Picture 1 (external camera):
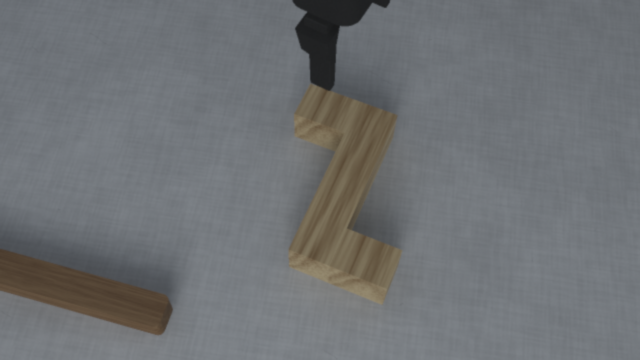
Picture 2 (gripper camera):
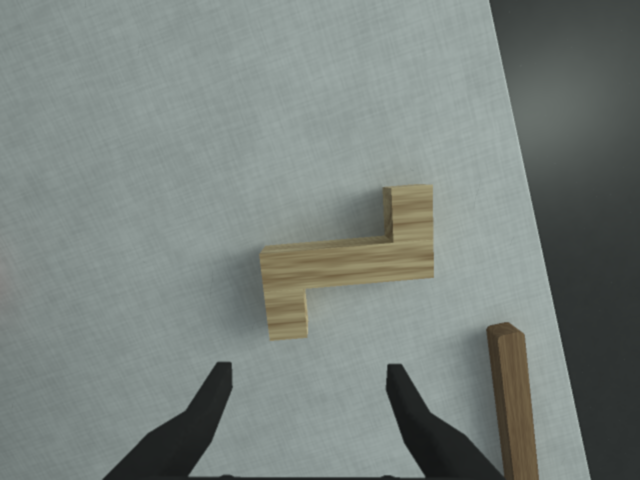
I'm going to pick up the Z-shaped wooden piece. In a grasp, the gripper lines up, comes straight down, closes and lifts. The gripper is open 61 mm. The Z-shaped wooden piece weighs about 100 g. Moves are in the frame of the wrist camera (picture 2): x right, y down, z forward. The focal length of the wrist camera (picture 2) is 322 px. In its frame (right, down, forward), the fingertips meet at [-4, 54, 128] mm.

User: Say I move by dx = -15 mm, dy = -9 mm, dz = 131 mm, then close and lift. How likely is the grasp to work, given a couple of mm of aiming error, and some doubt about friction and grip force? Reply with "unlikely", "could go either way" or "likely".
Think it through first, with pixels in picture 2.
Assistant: Open fingertips: [258, 295] and [334, 296]
Their height above the table: 5 mm
Way in: clear.
The fingers overlap it by 24 mm from their tips.
Width at the pads: 29 mm
Once gripped, the pads press on it about 5° from head-on.
Weight: about 100 g
Center of mass: [345, 260], 56 mm horizontally from the middle of where it's gripped
The pads can hold that.
Answer: likely
